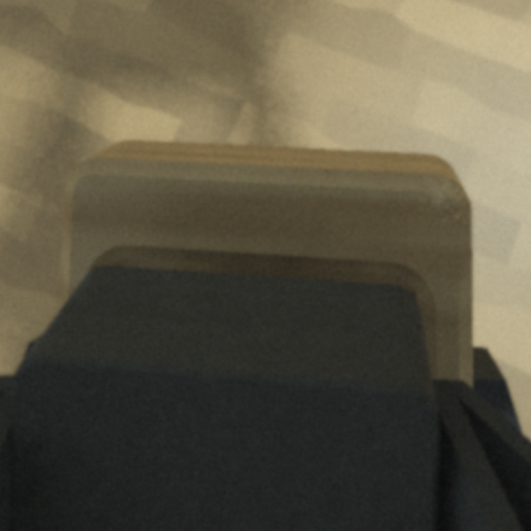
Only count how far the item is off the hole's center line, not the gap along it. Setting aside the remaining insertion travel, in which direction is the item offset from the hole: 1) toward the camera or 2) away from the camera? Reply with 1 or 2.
1

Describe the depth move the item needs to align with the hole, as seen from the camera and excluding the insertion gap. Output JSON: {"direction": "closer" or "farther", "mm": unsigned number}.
{"direction": "farther", "mm": 2.5}

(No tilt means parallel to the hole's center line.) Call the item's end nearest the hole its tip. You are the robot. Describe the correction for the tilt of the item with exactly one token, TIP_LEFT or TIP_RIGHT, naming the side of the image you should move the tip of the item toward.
TIP_RIGHT

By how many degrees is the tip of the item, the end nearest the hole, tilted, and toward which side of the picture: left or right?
2° to the left

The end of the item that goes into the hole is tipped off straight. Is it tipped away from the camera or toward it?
toward

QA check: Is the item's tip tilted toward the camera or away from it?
The tip is tilted 6° toward the camera.
